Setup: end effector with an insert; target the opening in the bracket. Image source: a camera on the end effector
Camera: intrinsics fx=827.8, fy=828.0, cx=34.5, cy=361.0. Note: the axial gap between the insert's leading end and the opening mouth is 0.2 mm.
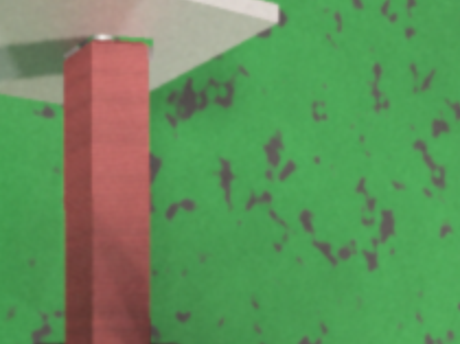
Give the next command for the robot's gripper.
It's lined up and straight, so guide it straight in.
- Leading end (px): (109,53)
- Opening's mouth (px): (112,52)
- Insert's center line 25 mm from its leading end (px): (110,172)
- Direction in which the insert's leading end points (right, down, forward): [0.00, -1.00, 0.02]
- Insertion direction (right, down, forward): [0.00, -1.00, 0.02]
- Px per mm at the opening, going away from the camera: 1.9
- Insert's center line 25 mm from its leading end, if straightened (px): (110,172)
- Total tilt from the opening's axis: 0°
